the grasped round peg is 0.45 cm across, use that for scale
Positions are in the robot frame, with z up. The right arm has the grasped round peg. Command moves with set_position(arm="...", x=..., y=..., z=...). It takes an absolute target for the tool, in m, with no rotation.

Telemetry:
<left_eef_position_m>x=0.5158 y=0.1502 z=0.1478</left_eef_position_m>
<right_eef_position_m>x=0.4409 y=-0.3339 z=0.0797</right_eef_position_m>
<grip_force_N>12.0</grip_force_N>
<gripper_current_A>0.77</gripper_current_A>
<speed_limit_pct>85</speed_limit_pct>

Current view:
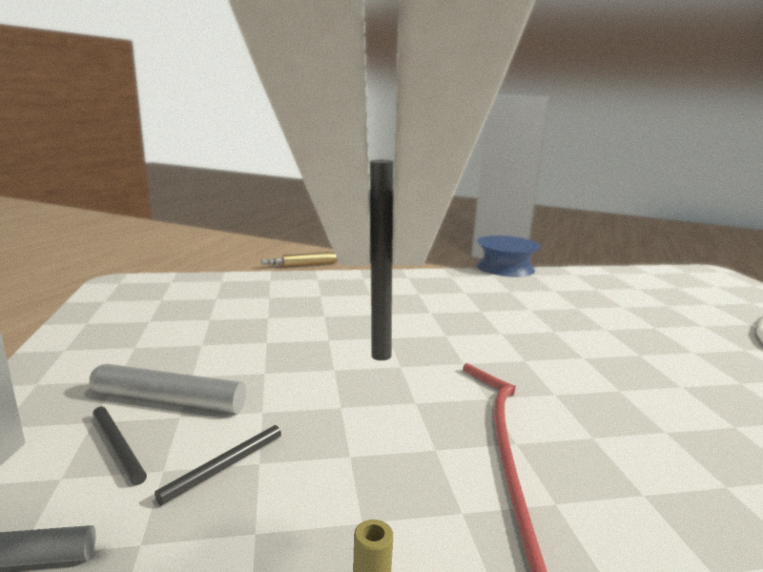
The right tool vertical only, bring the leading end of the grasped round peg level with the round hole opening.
set_position(arm="right", x=0.4409, y=-0.3339, z=0.0415)
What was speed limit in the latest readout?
85%
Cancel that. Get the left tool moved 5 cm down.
set_position(arm="left", x=0.5158, y=0.1502, z=0.0978)
